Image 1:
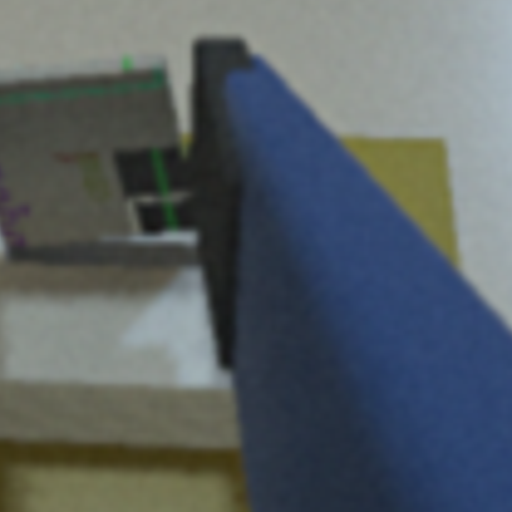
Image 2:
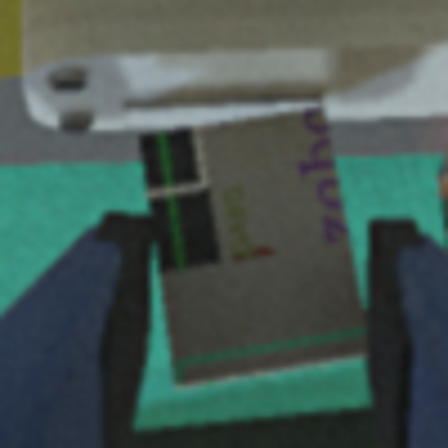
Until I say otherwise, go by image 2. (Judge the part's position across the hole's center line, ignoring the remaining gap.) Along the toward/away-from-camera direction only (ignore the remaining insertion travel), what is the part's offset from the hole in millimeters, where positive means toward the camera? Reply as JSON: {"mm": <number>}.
{"mm": -1}

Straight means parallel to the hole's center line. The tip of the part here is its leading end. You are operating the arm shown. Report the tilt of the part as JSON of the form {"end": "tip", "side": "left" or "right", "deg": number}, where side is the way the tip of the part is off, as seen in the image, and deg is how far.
{"end": "tip", "side": "left", "deg": 6}

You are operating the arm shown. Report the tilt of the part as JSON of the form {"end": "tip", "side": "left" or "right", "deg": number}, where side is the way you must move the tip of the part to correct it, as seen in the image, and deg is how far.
{"end": "tip", "side": "right", "deg": 6}

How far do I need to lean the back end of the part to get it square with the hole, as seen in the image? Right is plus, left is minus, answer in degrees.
-6°
